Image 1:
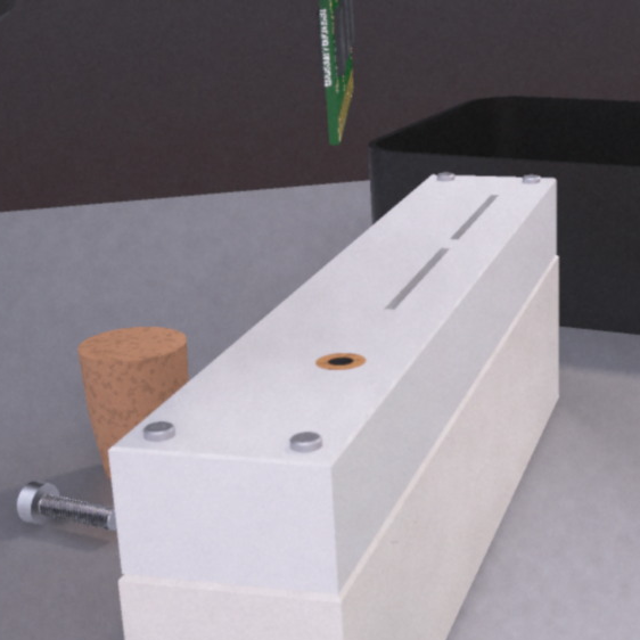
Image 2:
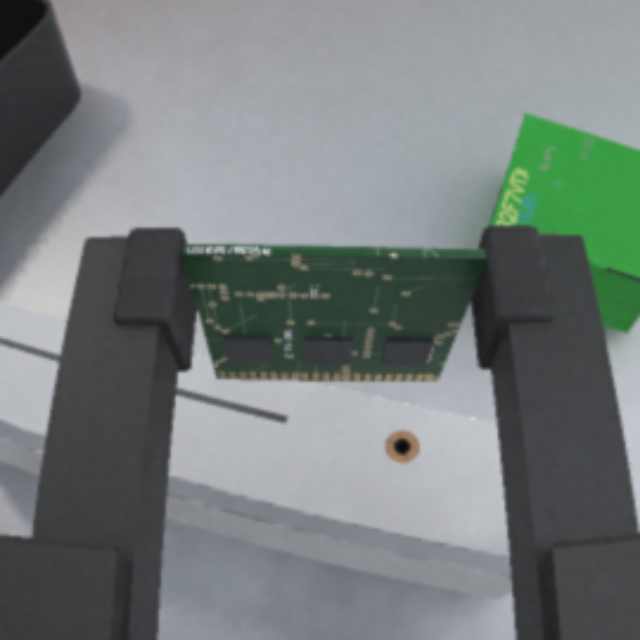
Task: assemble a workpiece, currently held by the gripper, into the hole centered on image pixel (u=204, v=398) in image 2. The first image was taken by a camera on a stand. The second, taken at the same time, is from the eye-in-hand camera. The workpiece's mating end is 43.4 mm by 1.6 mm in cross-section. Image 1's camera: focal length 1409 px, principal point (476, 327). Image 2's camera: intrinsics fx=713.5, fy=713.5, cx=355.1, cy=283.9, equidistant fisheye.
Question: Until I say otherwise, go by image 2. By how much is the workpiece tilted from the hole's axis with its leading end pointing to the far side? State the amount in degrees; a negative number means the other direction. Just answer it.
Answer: +1
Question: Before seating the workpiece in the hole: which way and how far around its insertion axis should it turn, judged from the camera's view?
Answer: clockwise 15°
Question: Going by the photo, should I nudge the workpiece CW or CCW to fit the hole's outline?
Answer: Nudge it 15° CW.
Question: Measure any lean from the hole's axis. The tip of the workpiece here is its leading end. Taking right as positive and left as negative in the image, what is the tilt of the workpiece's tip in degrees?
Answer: -2°
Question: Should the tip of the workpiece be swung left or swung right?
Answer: It should be swung right.
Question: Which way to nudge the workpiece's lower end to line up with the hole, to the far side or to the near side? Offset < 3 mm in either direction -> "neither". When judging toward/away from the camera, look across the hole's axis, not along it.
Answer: far side
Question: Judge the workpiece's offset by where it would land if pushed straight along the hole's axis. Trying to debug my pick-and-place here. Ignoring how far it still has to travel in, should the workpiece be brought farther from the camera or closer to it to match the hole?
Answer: Farther
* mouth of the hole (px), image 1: (419, 276)
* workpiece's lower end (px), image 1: (342, 115)
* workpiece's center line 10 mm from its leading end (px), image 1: (338, 56)
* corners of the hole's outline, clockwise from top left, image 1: (441, 247), (450, 248), (394, 309), (383, 309)
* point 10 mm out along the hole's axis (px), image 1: (417, 228)
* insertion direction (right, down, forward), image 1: [0.02, 0.95, 0.32]
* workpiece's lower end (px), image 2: (327, 378)
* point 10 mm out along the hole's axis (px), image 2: (197, 382)
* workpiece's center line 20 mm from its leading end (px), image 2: (330, 330)
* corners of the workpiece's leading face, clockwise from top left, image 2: (218, 372), (435, 375), (436, 382), (217, 379)
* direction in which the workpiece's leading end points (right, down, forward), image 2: [-0.06, 0.52, 0.85]
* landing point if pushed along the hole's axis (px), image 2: (330, 442)
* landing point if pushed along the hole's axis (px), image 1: (353, 328)
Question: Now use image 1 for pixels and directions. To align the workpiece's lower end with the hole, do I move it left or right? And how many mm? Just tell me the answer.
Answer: 13 mm right
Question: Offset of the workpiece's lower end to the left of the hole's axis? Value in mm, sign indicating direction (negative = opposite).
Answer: +13
